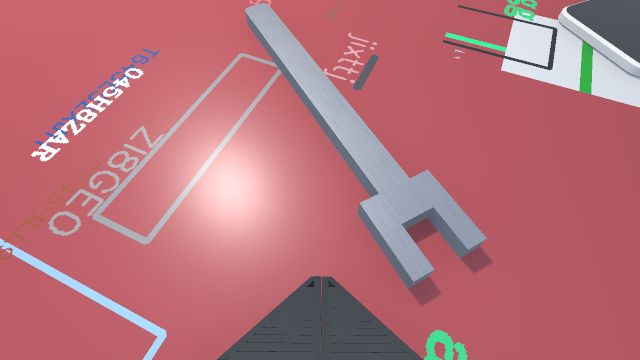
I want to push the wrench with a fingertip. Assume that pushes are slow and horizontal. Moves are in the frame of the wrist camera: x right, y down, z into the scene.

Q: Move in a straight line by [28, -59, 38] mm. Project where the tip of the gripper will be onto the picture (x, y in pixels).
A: [374, 146]

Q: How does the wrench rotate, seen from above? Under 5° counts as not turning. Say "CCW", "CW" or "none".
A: CCW
